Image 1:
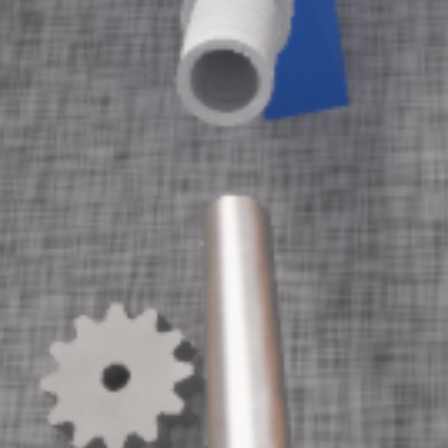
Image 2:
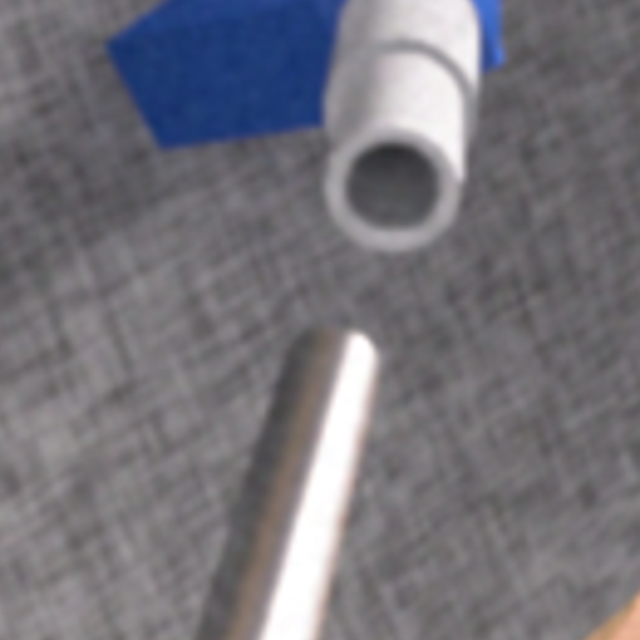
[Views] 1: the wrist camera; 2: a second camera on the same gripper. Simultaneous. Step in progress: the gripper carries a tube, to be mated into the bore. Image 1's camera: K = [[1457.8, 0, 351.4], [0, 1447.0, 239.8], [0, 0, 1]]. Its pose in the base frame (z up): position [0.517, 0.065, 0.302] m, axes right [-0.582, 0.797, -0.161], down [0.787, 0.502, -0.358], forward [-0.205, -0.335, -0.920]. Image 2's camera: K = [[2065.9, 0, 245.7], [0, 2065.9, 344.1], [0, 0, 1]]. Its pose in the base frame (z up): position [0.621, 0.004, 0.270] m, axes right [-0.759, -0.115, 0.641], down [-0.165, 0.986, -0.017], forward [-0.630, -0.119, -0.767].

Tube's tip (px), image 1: (236, 223)
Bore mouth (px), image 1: (224, 82)
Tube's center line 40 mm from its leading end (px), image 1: (247, 416)
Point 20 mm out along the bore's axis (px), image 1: (214, 136)
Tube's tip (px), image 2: (331, 368)
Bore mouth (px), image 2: (392, 189)
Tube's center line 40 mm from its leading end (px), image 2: (260, 621)
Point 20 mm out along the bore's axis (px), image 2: (386, 257)
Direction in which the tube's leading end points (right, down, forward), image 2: [0.19, -0.53, 0.83]
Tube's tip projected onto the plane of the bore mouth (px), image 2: (350, 232)
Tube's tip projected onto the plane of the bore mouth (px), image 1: (251, 115)

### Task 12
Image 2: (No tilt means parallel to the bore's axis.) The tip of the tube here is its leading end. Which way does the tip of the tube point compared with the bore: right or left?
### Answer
Right

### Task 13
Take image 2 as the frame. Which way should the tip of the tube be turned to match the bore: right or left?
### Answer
Left

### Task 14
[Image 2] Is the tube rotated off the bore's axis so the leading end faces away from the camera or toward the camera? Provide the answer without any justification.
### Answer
Toward

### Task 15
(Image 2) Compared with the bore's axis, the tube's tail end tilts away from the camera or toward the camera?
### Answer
Away

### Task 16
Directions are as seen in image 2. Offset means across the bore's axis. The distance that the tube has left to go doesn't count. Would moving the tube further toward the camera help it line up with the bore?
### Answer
Yes

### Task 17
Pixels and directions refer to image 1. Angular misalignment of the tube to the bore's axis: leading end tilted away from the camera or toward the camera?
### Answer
Toward

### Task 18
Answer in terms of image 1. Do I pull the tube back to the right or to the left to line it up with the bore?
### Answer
left

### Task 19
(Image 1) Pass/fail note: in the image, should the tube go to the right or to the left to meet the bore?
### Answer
To the left
